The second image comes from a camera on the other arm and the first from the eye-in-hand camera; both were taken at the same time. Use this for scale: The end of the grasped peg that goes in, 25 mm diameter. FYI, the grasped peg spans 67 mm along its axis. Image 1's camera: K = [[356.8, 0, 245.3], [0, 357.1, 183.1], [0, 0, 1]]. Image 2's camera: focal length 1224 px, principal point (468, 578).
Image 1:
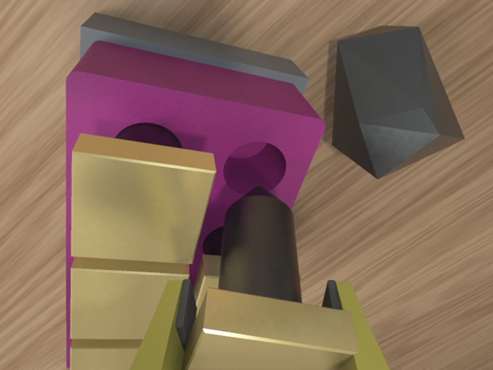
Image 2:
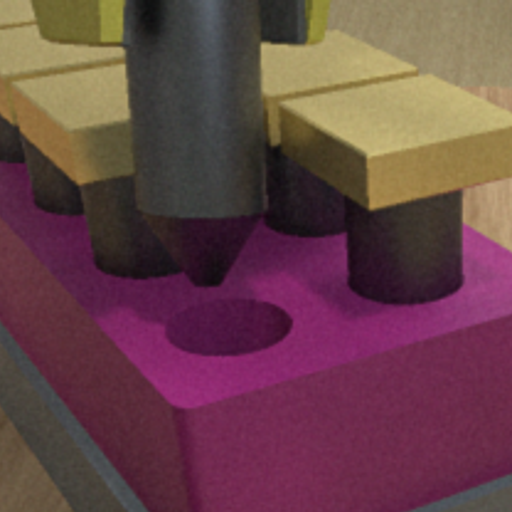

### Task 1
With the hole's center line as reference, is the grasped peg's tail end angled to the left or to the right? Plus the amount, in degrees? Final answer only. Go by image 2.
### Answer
right, 4°

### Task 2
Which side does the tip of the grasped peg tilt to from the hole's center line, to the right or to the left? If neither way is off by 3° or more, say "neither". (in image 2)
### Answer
left

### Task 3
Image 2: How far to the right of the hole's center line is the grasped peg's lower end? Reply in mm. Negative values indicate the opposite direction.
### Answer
-3.3

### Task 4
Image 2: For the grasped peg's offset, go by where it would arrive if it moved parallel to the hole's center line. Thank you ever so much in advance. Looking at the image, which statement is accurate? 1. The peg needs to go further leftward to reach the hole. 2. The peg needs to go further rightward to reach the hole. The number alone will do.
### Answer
2

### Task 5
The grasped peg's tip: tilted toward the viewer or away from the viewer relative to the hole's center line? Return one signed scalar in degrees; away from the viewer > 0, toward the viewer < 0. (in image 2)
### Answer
-12

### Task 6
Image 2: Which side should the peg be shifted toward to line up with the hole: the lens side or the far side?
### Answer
the lens side

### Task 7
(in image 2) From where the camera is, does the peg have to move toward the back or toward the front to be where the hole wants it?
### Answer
front
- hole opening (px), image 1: (255, 170)
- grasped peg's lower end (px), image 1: (258, 191)
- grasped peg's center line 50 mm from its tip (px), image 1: (259, 311)
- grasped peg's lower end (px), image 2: (207, 284)
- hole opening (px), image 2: (229, 326)
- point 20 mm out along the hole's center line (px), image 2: (217, 231)
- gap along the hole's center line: 7.5 mm
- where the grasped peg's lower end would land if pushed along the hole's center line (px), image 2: (211, 318)
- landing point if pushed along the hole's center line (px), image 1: (255, 180)

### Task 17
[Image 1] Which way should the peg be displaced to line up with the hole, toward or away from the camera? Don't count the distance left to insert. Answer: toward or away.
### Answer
toward

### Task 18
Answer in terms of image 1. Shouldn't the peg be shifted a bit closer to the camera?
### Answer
Yes
